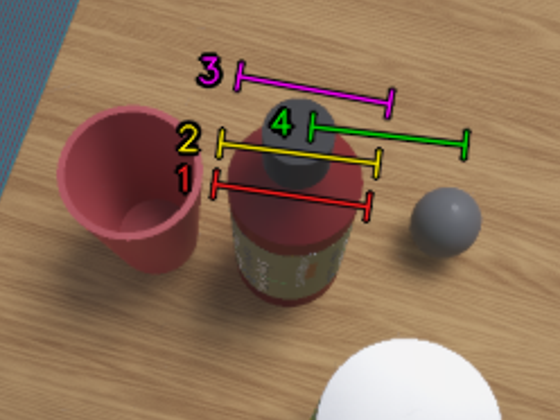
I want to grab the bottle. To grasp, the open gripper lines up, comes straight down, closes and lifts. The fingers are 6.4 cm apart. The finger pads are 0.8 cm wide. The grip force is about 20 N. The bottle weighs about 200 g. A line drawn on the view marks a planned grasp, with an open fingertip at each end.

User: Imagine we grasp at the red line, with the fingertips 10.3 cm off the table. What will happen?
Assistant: It slips out of the fingers as they lift.
